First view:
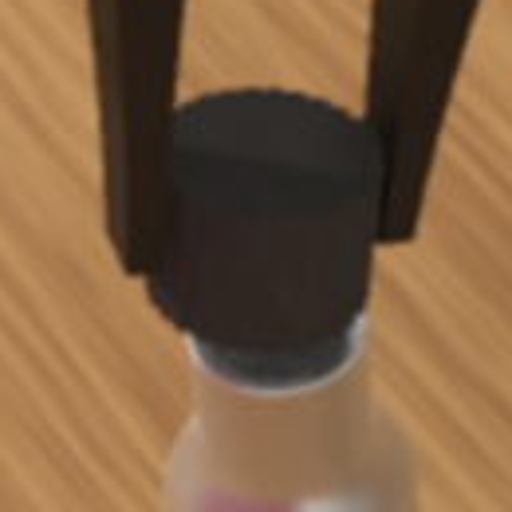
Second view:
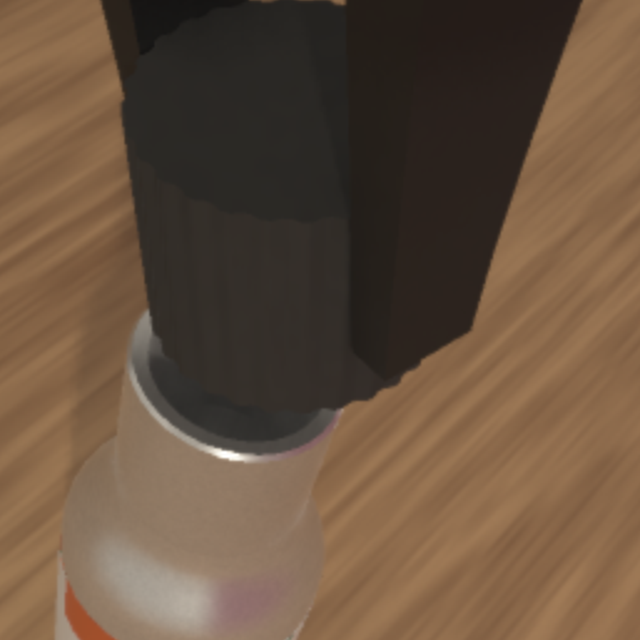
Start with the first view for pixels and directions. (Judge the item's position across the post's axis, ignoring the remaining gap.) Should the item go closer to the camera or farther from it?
Farther

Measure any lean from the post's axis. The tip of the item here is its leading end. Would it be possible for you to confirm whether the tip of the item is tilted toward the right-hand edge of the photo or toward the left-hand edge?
It is tilted toward the left-hand edge.

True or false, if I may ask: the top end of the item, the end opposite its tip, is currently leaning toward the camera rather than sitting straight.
False

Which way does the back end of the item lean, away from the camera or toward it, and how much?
Away from the camera, 11 degrees.

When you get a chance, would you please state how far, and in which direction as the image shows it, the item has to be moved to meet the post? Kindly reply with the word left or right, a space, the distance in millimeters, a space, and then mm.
right 2 mm

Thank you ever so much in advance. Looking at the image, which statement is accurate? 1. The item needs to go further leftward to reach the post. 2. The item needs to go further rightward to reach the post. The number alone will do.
2
